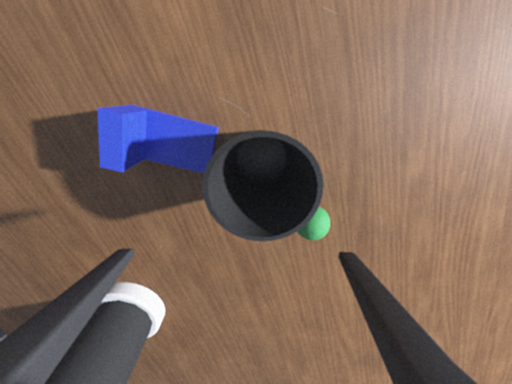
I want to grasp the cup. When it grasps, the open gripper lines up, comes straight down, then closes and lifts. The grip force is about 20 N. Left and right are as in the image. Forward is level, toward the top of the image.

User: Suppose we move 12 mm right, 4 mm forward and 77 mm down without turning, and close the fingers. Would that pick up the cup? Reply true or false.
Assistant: true

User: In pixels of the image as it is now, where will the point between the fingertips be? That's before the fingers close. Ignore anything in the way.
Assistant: (260, 181)

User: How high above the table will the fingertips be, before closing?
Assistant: 50 mm

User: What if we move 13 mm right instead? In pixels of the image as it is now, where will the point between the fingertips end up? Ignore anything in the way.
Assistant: (265, 253)

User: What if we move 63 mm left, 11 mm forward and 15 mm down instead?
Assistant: (112, 213)
